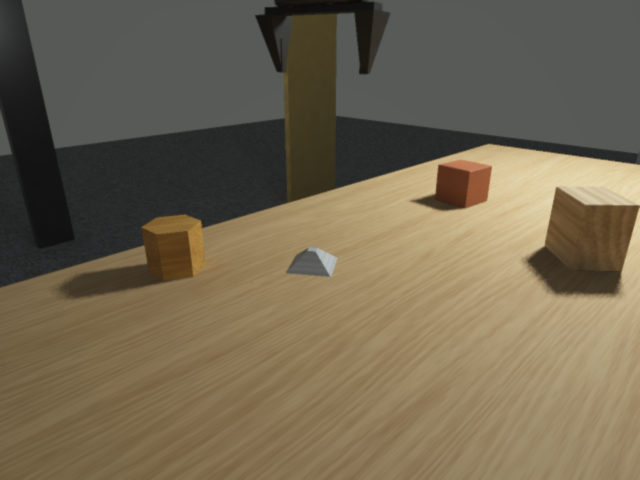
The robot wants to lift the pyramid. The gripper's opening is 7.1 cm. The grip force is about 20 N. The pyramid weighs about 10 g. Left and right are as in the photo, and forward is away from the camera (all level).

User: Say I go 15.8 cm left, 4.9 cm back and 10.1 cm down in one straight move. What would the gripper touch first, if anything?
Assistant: Nothing
